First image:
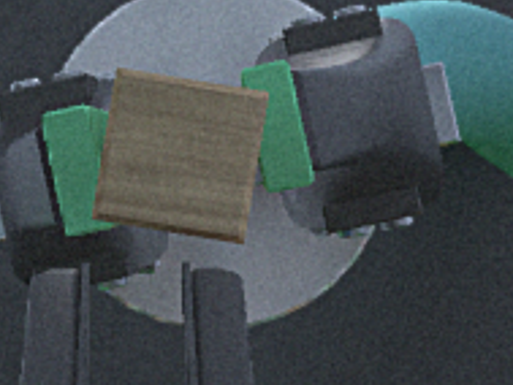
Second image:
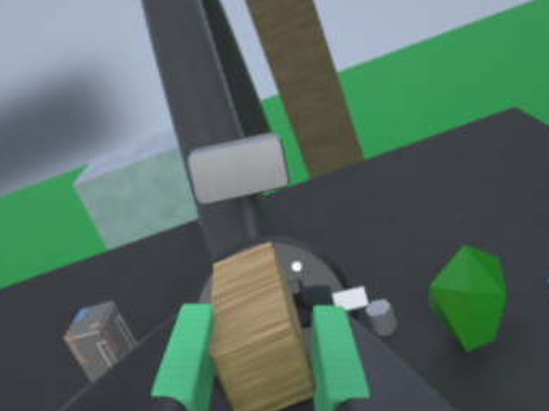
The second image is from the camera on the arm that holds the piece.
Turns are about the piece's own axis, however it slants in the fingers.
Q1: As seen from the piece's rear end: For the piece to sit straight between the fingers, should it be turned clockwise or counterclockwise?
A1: clockwise
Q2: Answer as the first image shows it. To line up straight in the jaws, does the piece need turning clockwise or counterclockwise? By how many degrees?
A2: 21.8° counterclockwise
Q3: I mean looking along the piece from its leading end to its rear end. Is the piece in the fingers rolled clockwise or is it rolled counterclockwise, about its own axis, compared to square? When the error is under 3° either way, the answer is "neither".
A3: clockwise
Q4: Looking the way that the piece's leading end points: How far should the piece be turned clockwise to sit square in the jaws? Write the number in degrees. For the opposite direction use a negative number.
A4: 21.8
